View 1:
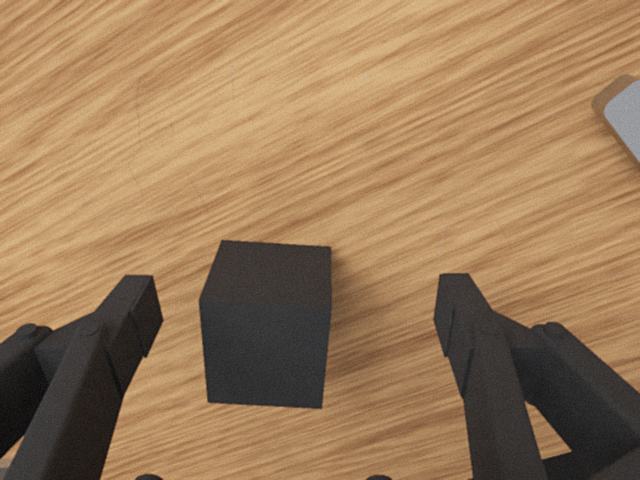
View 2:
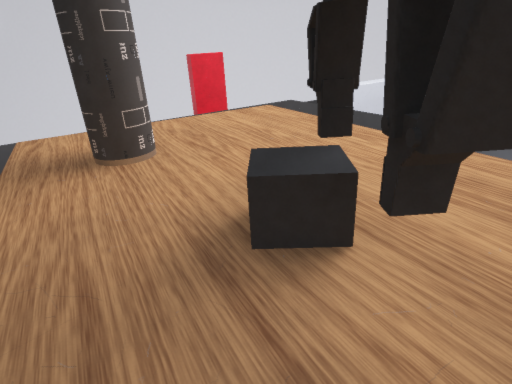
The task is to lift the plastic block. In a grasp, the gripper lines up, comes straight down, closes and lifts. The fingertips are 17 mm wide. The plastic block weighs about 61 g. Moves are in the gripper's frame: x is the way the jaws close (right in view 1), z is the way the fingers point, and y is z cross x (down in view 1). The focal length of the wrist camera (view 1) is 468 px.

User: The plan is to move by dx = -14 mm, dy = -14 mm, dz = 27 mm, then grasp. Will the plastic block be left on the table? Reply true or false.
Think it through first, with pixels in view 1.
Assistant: Open fingertips: [133, 216] and [380, 214]
Their height above the table: 10 mm
Way in: clear.
Between the pads: nothing. They close 6 mm to the side of it.
Answer: true

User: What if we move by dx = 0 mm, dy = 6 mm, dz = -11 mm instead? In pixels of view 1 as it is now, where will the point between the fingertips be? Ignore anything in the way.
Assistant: [295, 338]

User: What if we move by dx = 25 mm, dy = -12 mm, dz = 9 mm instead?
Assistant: [378, 246]

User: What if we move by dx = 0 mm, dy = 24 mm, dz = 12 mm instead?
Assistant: [301, 332]

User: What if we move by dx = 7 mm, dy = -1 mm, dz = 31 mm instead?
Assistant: [320, 241]

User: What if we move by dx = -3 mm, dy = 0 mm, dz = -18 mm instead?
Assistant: [281, 340]

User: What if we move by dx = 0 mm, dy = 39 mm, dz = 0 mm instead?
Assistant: [301, 388]

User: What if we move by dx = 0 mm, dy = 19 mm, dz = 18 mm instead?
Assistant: [301, 307]

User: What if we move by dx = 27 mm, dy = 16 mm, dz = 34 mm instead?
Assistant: [375, 275]
